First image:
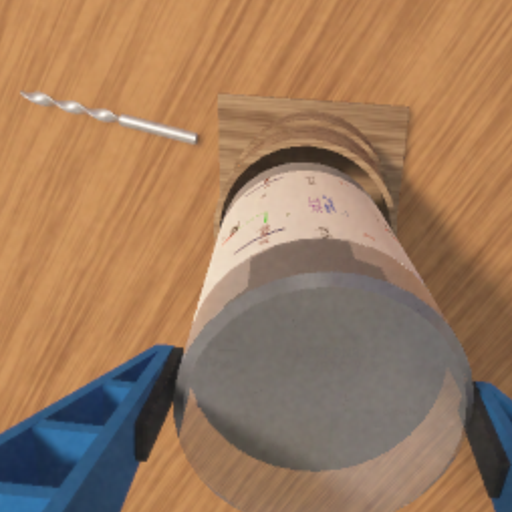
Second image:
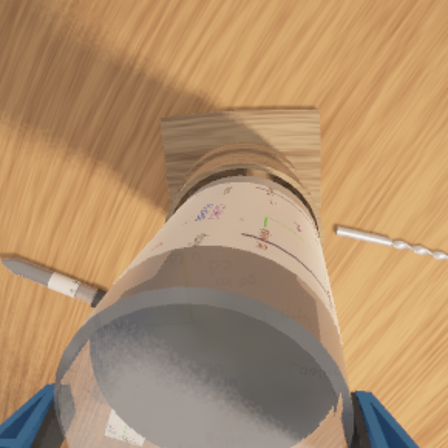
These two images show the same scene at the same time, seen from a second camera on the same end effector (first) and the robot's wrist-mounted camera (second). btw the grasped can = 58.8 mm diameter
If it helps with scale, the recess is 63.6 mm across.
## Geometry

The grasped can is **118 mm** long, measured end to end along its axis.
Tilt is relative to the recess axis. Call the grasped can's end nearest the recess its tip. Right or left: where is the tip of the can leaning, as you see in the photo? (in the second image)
right

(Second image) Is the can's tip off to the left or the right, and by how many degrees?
The right, 4°

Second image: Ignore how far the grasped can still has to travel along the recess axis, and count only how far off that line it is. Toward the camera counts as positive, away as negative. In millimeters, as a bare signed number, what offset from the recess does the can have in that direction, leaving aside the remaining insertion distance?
1

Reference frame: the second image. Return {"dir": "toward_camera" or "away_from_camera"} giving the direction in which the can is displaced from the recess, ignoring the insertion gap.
{"dir": "toward_camera"}

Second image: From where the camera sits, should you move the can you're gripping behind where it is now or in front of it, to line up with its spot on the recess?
Behind
